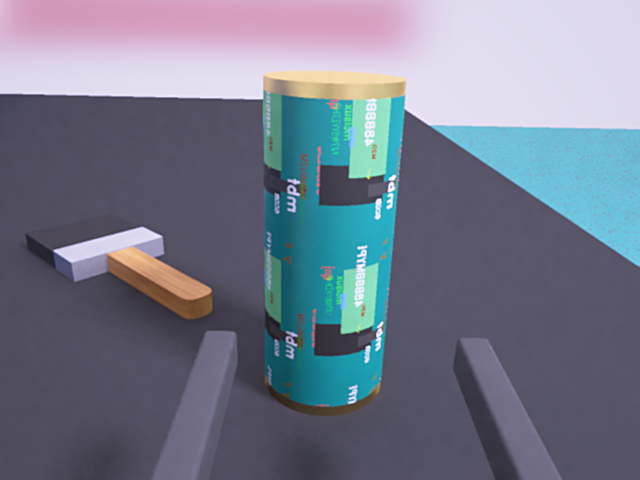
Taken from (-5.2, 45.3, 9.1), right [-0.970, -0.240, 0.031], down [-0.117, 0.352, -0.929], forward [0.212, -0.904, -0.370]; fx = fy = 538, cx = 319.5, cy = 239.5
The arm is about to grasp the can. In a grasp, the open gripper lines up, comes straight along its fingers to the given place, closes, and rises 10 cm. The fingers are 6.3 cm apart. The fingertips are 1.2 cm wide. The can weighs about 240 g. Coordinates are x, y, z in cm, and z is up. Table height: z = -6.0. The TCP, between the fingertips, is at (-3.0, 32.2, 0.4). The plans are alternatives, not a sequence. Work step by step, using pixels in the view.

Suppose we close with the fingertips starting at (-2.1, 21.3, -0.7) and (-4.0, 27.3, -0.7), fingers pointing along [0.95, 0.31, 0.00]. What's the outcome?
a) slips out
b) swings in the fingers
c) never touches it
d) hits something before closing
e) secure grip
Open fingertips: (369, 245) and (395, 309)
Their height above the table: 5.3 cm
Way in: clear.
The fingers overlap it by 0.3 cm from their tips.
They meet a corner or a slope.
That's too steep for friction to hold.
Answer: a

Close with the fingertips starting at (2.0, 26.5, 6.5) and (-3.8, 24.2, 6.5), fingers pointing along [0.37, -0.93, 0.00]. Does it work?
Open fingertips: (248, 101) and (415, 103)
Their height above the table: 12.5 cm
Way in: clear.
The fingers overlap it by 2.3 cm from their tips.
Width at the pads: 5.1 cm
Once gripped, the pads press on it about 10° from head-on.
Weight: about 240 g
Center of mass: (328, 243)
The pads can hold that.
Answer: Yes

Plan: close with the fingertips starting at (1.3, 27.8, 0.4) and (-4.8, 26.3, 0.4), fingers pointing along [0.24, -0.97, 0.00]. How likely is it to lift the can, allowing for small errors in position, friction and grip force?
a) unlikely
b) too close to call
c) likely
Open fingertips: (257, 270) and (422, 275)
Their height above the table: 6.4 cm
Way in: clear.
The fingers overlap it by 0.5 cm from their tips.
They meet a corner or a slope.
That's too steep for friction to hold.
Answer: a

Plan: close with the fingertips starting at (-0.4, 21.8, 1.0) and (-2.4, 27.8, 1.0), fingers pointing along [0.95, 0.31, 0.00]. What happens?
Open fingertips: (336, 212) and (353, 268)
Their height above the table: 7.0 cm
Way in: clear.
The fingers overlap it by 2.0 cm from their tips.
Width at the pads: 5.0 cm
Once gripped, the pads press on it about 15° from head-on.
Weight: about 240 g
Center of mass: (328, 243)
The pads can hold that.
Answer: It's held firmly, and lifts cleanly.
